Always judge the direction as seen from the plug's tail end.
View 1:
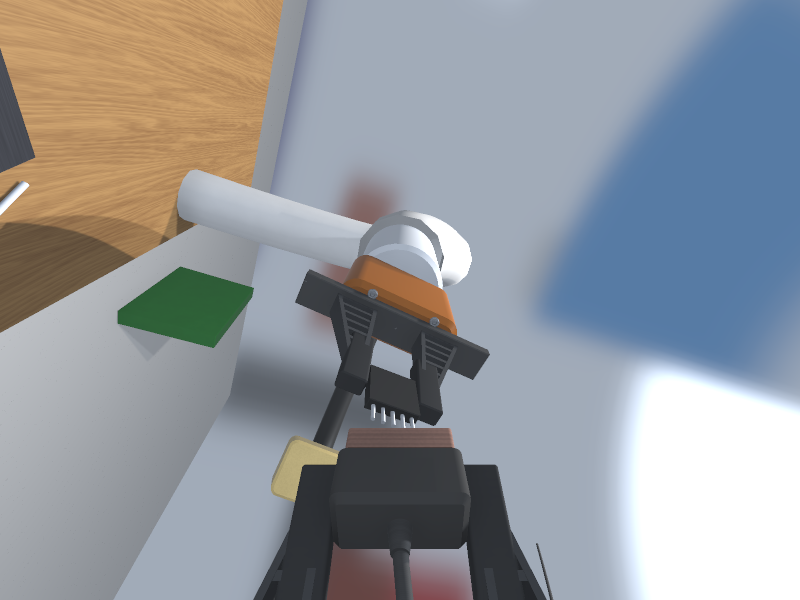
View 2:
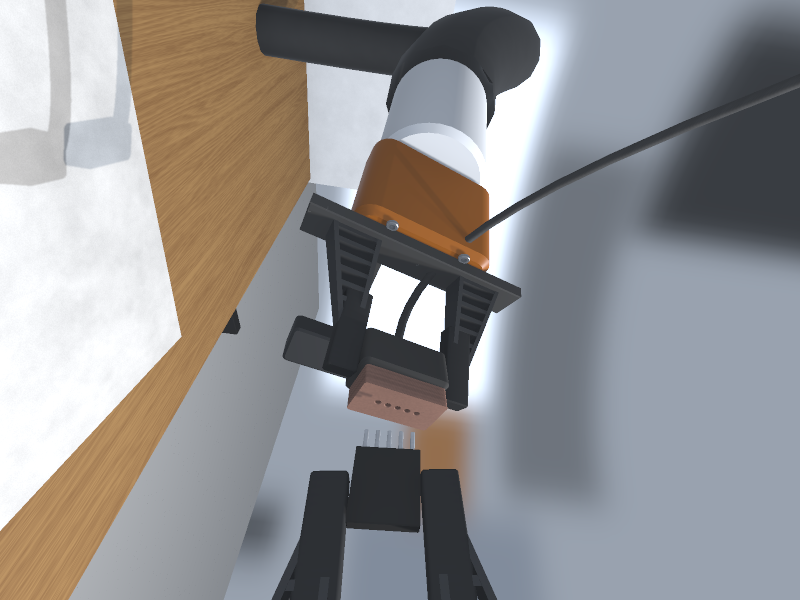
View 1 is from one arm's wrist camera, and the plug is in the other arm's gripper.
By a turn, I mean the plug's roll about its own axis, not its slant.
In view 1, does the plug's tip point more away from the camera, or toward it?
Toward
